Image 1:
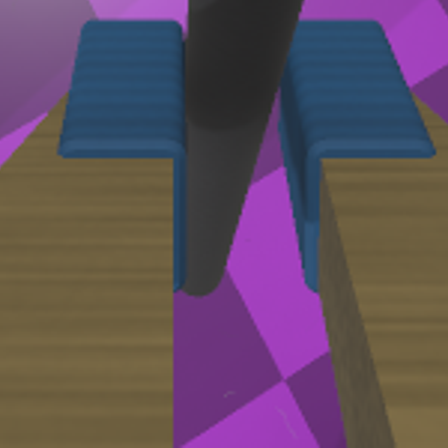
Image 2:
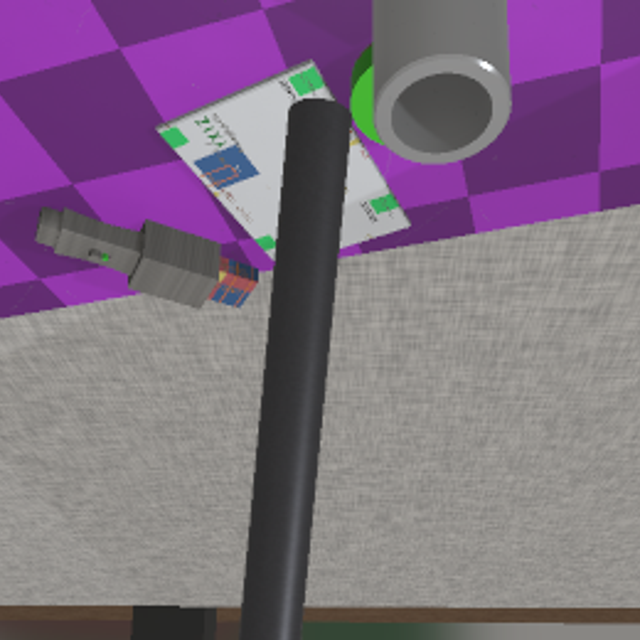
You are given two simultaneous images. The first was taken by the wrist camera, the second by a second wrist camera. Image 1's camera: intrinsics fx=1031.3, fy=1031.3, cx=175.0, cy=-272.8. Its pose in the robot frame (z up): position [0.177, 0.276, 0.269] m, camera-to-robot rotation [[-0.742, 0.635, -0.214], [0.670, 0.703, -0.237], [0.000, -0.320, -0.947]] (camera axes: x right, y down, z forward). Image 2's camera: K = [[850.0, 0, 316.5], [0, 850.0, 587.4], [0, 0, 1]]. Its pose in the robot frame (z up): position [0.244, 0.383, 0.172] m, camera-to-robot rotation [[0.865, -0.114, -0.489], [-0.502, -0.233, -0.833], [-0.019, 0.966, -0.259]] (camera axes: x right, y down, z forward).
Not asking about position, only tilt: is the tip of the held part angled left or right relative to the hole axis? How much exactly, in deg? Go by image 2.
right, 6 deg

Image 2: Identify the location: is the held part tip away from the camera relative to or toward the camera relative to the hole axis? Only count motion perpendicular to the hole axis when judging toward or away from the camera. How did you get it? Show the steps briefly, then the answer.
Tip at x=320, y=115, hole at x=441, y=115
Gap along the axis ≈ 2.3 mm
Pushed straight in, it lands at x=320, y=101
Its miss has a component of 19.2 px toward the camera
Scale that way ≈ 5.82 px/mm
Offset = 19.2 / 5.82 = 3.3 mm
Answer: toward

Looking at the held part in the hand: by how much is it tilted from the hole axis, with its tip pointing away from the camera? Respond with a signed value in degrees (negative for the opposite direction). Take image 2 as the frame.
-17
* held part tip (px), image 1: x=197, y=266
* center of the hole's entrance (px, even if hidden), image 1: x=96, y=274
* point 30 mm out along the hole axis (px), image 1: x=80, y=313
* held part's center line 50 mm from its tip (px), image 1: x=210, y=193
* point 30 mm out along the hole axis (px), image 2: x=445, y=305
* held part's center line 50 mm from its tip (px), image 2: x=284, y=482
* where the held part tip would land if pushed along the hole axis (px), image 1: x=197, y=264
